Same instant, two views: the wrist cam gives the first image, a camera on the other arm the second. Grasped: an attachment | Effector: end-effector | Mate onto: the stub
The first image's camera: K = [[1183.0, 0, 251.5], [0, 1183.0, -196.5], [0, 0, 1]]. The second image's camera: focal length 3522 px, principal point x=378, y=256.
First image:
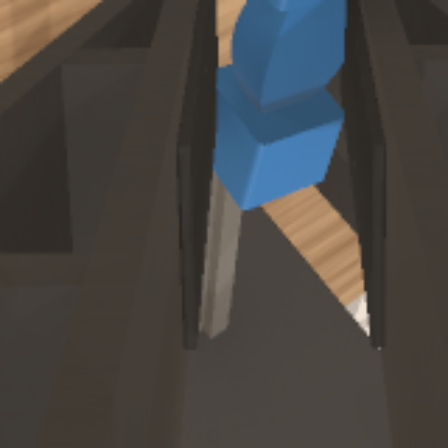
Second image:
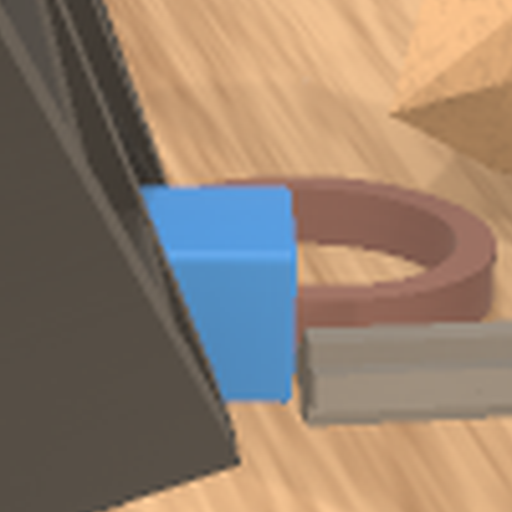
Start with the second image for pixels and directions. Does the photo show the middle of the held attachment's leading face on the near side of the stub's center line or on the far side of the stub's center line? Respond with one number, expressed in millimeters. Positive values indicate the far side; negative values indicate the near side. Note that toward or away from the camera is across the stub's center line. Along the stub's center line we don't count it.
-2.0

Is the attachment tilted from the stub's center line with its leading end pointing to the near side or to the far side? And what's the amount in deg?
9.1° to the near side

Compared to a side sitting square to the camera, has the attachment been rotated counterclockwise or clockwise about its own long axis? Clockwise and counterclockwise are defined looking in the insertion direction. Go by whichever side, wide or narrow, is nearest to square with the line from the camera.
clockwise

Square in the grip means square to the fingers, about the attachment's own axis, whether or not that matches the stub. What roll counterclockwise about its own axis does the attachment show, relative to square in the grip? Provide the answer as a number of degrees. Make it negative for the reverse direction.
33.0
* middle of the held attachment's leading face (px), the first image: x=257, y=159
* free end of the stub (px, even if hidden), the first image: x=223, y=129
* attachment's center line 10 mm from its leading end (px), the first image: x=277, y=89
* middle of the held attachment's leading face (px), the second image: x=291, y=294
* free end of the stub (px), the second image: x=304, y=378
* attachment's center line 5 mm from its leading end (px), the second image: x=211, y=293
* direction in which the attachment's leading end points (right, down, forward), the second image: [1.00, 0.01, 0.08]
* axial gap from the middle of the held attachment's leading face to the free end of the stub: 1.1 mm
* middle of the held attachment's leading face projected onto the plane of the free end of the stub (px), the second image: x=308, y=293
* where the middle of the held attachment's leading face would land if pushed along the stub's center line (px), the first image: x=256, y=165

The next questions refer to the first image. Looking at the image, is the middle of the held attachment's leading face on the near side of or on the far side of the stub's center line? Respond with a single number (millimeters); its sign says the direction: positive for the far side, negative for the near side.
-4.2

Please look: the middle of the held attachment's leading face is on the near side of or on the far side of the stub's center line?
near side
